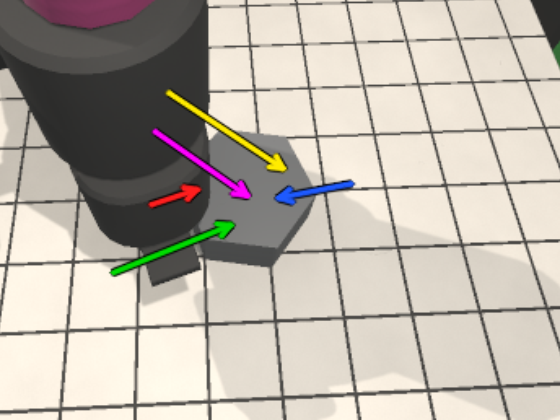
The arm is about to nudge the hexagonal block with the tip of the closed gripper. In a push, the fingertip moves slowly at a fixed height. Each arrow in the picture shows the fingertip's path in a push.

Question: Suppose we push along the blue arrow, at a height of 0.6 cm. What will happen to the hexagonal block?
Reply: It slides along with almost no turn.
